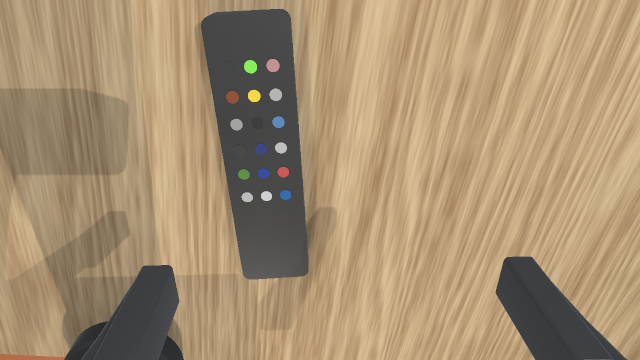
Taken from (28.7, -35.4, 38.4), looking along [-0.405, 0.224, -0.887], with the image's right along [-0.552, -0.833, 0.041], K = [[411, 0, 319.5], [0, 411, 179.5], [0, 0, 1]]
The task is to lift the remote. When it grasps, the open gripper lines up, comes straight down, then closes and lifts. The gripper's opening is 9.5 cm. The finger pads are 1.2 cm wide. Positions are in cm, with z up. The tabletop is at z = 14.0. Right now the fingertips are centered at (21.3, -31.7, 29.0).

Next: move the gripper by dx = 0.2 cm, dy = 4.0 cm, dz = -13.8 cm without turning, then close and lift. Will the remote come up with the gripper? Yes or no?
Yes

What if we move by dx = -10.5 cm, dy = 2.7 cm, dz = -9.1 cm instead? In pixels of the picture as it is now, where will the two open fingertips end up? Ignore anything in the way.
(304, 310) and (459, 305)

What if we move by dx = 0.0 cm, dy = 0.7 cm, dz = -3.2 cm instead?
(185, 232) and (445, 226)

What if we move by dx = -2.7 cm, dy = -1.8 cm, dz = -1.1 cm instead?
(283, 286) and (563, 279)

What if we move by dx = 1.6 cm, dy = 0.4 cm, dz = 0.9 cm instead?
(112, 273) and (477, 264)

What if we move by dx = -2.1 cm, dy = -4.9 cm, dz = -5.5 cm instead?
(342, 167) and (572, 164)

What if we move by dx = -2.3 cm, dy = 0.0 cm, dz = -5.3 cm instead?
(247, 231) and (466, 227)

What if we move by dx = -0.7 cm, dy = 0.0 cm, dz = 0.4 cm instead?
(190, 308) and (513, 299)
